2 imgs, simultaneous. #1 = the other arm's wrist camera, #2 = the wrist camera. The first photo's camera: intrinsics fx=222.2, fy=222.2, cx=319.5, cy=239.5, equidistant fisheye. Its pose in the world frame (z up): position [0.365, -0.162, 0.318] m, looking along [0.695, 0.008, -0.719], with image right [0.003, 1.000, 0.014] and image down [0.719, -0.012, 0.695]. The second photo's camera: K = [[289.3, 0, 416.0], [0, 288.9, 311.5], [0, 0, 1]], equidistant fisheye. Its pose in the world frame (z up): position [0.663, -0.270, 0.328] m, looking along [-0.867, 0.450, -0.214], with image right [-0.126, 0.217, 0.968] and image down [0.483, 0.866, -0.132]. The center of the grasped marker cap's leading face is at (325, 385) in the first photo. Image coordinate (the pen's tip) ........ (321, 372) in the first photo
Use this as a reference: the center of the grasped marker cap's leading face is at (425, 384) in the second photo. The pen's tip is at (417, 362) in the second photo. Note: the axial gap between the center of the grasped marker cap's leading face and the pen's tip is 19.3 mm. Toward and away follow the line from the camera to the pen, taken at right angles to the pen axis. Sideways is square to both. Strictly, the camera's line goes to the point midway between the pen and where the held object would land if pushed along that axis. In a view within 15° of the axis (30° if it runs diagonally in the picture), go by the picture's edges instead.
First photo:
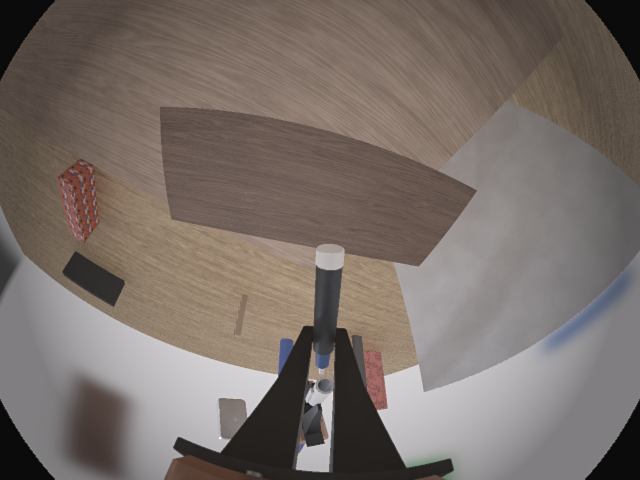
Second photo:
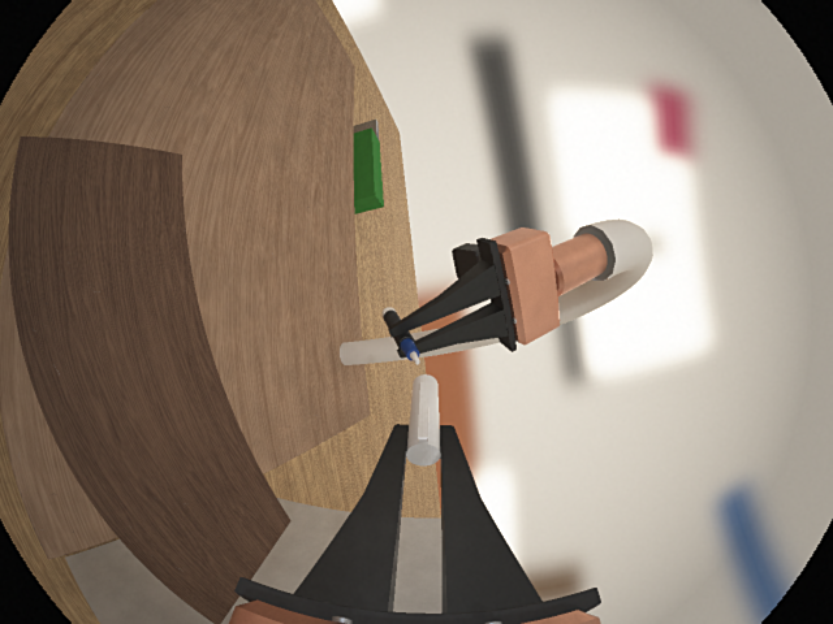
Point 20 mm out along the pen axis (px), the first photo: (320, 388)
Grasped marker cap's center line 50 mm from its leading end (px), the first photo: (316, 398)
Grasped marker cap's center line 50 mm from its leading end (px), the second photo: (423, 446)
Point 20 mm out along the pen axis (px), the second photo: (427, 379)
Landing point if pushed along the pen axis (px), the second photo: (415, 368)
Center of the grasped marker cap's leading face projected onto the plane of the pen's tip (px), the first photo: (326, 370)
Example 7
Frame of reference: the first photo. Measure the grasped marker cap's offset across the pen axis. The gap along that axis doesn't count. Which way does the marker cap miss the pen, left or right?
right
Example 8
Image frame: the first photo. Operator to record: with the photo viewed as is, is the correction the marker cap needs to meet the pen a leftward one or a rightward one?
Leftward
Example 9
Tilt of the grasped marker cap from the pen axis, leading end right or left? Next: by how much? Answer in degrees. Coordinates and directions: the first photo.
Right, 7 degrees
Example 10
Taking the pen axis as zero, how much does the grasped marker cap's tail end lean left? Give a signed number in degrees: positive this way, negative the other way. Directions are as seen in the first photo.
7
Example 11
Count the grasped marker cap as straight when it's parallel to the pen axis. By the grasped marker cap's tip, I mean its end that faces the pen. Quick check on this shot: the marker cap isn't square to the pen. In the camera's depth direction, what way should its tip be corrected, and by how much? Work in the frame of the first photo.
Away from the camera, 18°
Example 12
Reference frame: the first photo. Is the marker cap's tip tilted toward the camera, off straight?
Yes.
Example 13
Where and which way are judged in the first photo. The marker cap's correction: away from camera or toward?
Toward the camera.
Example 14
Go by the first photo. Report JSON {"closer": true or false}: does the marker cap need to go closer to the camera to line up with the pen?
{"closer": true}
